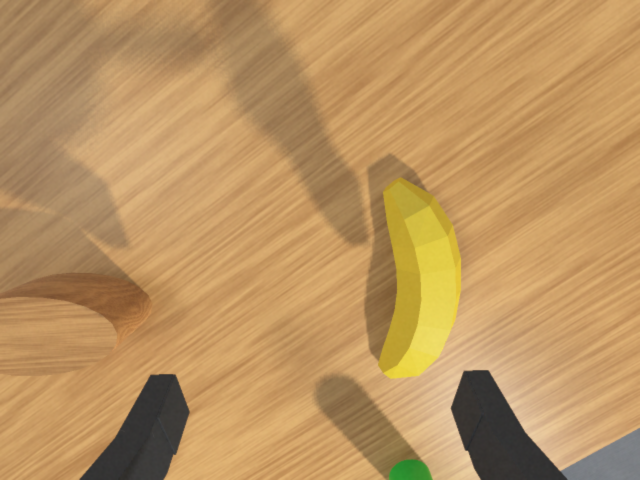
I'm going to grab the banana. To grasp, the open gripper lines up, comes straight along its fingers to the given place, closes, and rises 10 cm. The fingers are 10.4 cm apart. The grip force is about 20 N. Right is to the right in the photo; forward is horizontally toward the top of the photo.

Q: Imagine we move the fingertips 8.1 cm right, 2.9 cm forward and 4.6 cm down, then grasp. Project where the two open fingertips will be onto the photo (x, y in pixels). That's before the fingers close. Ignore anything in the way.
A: (378, 280) and (589, 278)

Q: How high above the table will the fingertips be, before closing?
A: 1.2 cm

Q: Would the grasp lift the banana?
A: Yes

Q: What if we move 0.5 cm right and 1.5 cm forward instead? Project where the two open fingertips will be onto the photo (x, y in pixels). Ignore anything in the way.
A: (194, 357) and (474, 354)

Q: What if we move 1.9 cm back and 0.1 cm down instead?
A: (187, 434) and (451, 431)

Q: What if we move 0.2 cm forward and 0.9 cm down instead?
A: (191, 375) and (448, 372)

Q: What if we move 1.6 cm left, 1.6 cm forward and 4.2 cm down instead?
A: (181, 308) and (393, 305)
